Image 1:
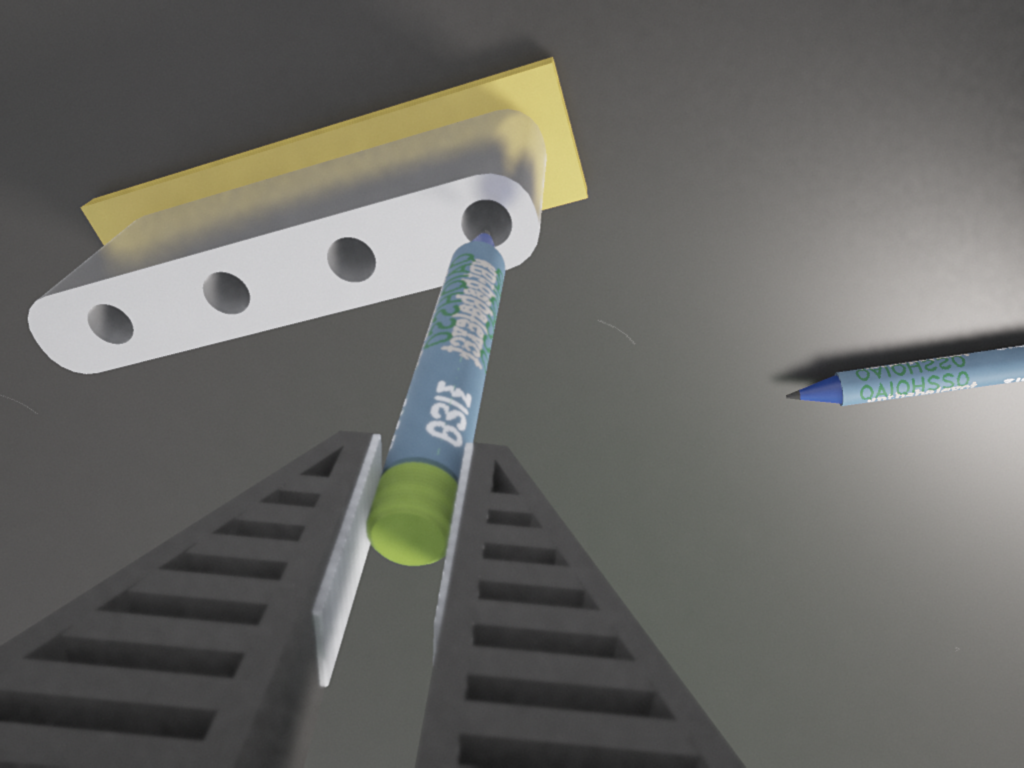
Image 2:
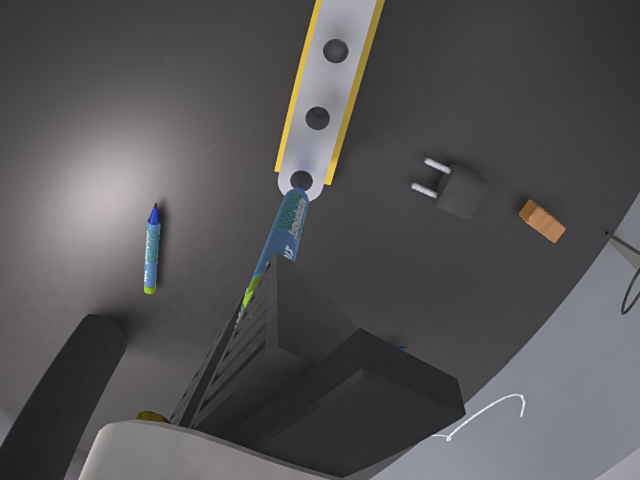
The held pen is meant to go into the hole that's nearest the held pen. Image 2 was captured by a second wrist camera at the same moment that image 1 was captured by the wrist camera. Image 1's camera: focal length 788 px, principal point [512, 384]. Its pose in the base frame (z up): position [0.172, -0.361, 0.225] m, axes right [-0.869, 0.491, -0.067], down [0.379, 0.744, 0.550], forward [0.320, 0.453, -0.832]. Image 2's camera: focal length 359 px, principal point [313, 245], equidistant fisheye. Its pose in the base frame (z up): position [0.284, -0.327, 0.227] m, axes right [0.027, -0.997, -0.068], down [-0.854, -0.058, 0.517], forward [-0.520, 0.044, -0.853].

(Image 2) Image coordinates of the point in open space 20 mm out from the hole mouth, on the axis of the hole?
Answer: [297, 197]
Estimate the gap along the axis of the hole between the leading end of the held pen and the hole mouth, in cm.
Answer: 0.6 cm
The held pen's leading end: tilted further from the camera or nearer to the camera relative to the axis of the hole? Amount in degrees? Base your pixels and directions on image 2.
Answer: further, 1.0°
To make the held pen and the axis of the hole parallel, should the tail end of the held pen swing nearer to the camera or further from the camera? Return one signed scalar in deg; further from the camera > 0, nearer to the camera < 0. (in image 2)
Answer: 1.0
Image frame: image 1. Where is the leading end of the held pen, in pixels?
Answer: [486, 232]
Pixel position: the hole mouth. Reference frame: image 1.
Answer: [486, 224]
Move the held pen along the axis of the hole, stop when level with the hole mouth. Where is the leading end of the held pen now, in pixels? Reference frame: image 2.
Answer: [301, 182]
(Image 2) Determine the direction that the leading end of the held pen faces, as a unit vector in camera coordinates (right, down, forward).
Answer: [0.08, -0.50, 0.86]
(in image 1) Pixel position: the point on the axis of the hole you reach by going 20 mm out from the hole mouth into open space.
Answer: [477, 262]
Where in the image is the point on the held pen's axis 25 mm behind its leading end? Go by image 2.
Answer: [293, 208]
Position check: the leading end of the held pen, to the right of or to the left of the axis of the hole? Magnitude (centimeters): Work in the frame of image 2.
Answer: 0.0 cm
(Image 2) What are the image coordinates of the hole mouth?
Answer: [301, 181]
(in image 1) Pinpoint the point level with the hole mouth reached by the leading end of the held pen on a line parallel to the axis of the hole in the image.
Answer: [489, 221]
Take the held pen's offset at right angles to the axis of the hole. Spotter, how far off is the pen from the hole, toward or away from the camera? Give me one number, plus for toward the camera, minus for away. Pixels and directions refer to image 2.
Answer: -1 mm
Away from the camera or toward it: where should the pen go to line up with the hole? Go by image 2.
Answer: Toward it
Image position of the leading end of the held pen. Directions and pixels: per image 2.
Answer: [300, 187]
